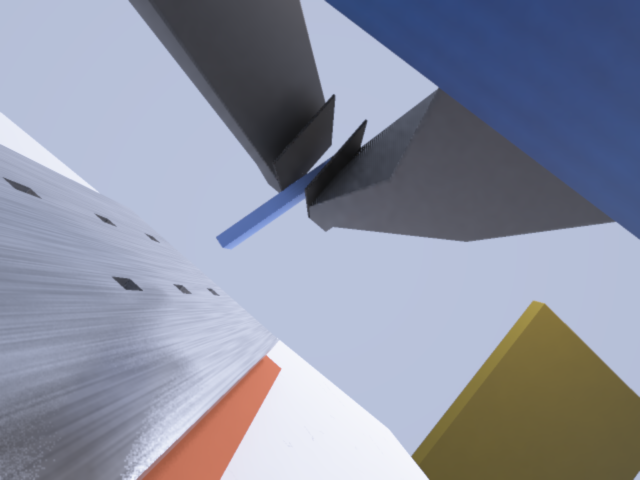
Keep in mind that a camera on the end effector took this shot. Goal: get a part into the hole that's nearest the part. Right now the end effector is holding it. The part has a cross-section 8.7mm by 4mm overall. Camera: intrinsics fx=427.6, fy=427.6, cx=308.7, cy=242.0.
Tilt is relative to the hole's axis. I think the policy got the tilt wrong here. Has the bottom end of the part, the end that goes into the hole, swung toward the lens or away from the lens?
away
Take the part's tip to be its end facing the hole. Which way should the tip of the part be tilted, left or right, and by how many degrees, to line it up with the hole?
Right, 14 degrees
